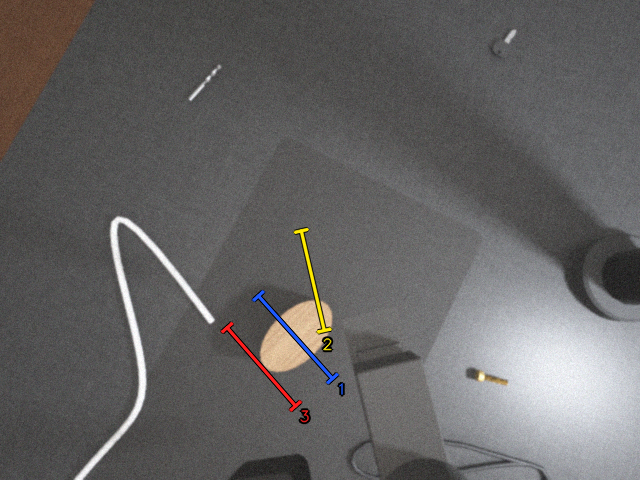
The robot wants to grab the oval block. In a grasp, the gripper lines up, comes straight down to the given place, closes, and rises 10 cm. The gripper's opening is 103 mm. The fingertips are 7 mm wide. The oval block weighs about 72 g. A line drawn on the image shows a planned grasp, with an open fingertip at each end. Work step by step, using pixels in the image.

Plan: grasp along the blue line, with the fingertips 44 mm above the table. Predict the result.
Open fingertips: [258, 295] and [332, 378]
Way in: clear.
Between the pads: nothing. They close 4 mm short of it.
Answer: The fingers miss it, and close on air.
